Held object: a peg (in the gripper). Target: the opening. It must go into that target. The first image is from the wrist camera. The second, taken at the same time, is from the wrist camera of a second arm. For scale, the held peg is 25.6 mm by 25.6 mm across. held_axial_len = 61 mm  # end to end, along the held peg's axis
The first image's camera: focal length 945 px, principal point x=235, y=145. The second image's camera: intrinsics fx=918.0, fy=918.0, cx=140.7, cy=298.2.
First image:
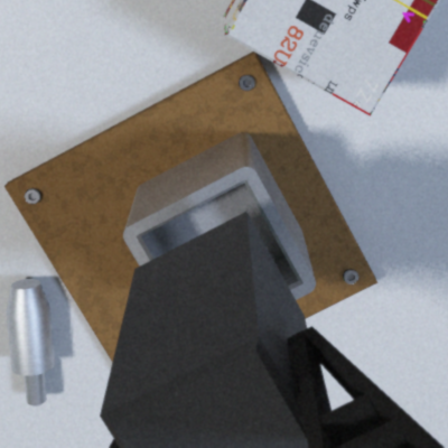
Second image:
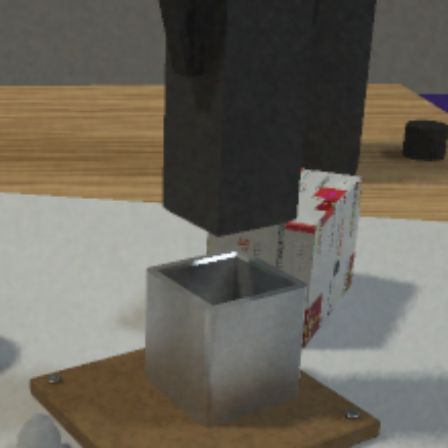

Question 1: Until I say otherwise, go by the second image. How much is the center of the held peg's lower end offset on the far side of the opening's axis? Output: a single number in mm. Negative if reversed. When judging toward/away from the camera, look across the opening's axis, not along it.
-0.1
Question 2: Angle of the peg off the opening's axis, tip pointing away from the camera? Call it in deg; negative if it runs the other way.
0
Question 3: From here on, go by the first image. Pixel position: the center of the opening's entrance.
x=220, y=260
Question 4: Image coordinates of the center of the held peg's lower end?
x=220, y=290
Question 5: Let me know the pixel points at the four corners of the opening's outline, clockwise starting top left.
x=140, y=237, x=244, y=183, x=298, y=282, x=196, y=333
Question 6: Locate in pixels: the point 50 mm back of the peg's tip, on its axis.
x=221, y=413
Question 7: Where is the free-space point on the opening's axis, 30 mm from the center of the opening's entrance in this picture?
x=220, y=314
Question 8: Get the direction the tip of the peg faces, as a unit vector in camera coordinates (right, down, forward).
[-0.02, -0.23, 0.97]
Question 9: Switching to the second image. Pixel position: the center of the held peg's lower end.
x=228, y=216
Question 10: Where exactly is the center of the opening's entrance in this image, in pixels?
x=225, y=277
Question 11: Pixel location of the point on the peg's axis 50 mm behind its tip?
x=238, y=22
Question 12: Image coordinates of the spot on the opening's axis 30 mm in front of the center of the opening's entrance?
x=230, y=171
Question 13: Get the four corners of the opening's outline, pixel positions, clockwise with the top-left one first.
x=159, y=270, x=235, y=253, x=292, y=284, x=213, y=304
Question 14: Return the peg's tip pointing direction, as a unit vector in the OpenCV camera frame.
[-0.01, 0.91, 0.41]
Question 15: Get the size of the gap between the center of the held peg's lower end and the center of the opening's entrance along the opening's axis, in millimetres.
17.6 mm
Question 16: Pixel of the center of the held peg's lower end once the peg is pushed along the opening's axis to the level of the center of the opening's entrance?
x=225, y=277
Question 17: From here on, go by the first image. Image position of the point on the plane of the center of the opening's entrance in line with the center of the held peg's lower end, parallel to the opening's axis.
x=220, y=260
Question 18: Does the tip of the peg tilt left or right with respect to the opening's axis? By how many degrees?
0°
